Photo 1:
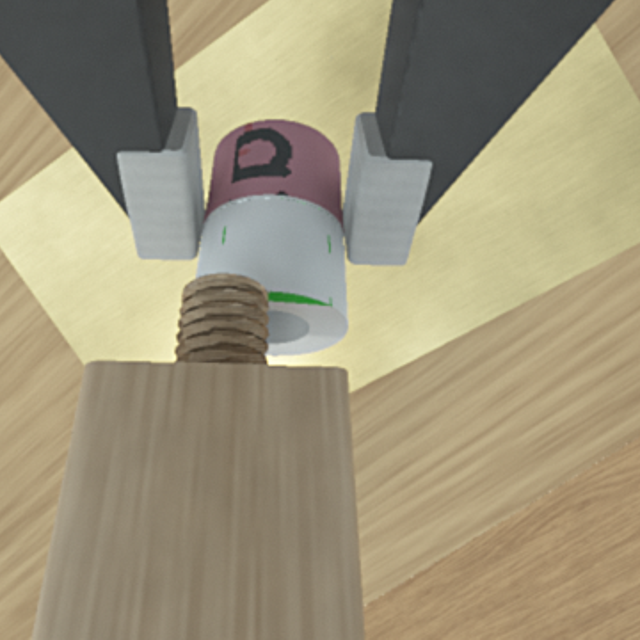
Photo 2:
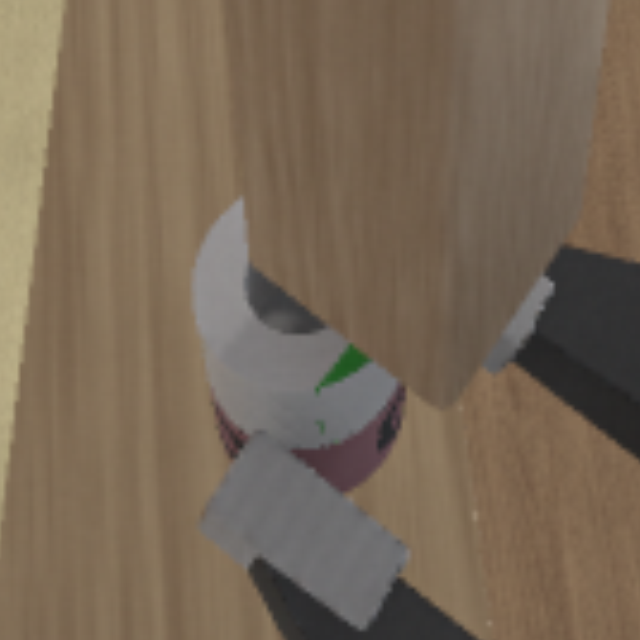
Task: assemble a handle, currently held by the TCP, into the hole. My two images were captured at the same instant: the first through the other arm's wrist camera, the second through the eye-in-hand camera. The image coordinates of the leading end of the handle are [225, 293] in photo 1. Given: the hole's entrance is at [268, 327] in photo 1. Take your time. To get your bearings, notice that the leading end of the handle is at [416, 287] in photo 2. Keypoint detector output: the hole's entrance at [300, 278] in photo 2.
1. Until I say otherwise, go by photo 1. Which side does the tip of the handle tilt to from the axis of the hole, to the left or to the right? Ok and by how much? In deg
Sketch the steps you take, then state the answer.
Tip at [225, 293]
20 mm back along its center line: [213, 492]
If it were straight, that would be at [203, 493]
The difference has a component of 9.5 px to the right
At about 11.19 px/mm, that's 9.5 / 11.19 = 0.8 mm
Its back end leans asin(0.8 / 20) = 2° that way, so its tip points to the left
Answer: Left, 2°
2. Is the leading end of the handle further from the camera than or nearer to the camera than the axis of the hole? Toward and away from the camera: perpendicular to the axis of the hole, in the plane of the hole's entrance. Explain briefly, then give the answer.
Photo 1: tip at [225, 293], hole at [268, 327]
Photo 2: tip at [416, 287], hole at [300, 278]
Let g be the gap along the axis, d the offset away from photo 1's camera, and s the offset to the right in photo 1
s ≈ -5.5 mm
In photo 1 it looks -3.6 mm out along the axis: 0.92 g + 0.4 d + 0.02 s = -3.6
In photo 2 it looks 10.7 mm across the axis (right is positive): -0.72 d - 0.69 s = 10.7
Solving: g = 0.4 mm, d = -9.6 mm
Answer: Nearer
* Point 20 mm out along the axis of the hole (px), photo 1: [259, 504]
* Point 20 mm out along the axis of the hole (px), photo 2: [290, 169]
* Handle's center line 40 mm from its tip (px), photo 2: [419, 65]
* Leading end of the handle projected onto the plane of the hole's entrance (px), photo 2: [415, 289]
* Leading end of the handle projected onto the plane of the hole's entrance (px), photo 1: [225, 290]
